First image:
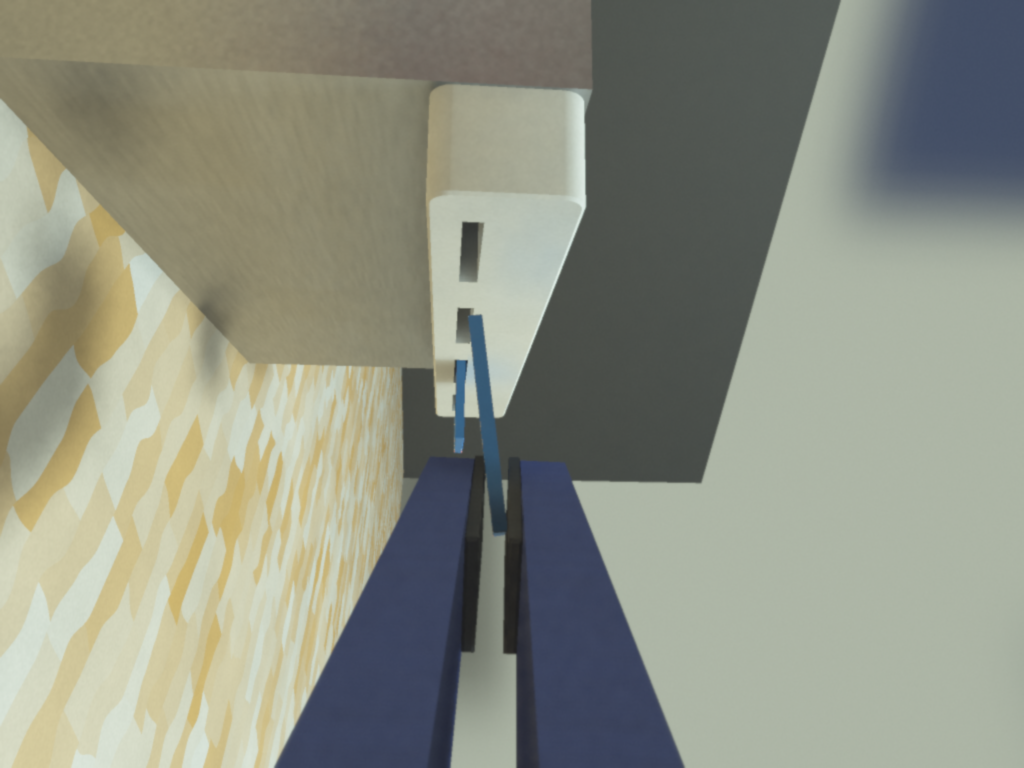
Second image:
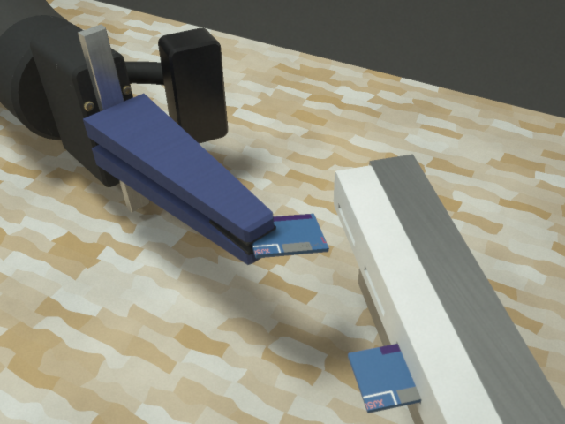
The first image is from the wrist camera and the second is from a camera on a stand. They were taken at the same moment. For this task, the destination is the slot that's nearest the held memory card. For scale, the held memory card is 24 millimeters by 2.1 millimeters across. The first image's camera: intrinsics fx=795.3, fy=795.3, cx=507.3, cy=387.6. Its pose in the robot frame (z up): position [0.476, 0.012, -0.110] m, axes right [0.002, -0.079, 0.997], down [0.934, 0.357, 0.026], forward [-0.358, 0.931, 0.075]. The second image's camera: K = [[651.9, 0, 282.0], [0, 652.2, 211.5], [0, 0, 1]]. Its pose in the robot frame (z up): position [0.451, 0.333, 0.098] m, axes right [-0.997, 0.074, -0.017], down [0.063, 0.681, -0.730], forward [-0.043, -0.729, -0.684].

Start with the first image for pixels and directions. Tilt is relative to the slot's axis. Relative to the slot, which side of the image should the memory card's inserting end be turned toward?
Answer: Right
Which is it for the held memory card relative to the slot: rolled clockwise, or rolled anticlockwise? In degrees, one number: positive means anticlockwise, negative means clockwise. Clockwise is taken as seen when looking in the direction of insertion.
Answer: 3
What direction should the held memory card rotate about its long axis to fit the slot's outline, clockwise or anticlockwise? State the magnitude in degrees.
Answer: clockwise, 3°
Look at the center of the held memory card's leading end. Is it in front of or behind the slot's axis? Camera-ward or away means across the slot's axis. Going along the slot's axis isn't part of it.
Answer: behind
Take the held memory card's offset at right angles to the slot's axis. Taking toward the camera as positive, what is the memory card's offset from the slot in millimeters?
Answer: -3.5 mm
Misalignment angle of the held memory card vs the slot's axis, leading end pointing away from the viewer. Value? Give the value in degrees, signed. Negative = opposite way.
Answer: -1
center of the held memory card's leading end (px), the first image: [476, 336]
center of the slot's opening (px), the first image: [470, 254]
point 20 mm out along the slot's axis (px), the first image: [467, 374]
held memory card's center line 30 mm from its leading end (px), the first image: [498, 521]
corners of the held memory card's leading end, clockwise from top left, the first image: [468, 315], [482, 313], [483, 353], [471, 354]
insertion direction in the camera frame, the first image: [0.01, -0.97, 0.22]
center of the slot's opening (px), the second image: [346, 224]
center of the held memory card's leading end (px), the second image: [321, 232]
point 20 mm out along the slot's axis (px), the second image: [303, 231]
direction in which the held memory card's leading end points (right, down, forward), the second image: [0.97, -0.07, 0.24]
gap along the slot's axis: 12.6 mm
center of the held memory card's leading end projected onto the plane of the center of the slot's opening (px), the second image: [348, 227]
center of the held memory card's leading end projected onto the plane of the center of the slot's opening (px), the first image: [477, 263]
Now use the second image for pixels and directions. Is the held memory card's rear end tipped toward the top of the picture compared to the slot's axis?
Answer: yes
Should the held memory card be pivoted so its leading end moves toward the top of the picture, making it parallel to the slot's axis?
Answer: yes
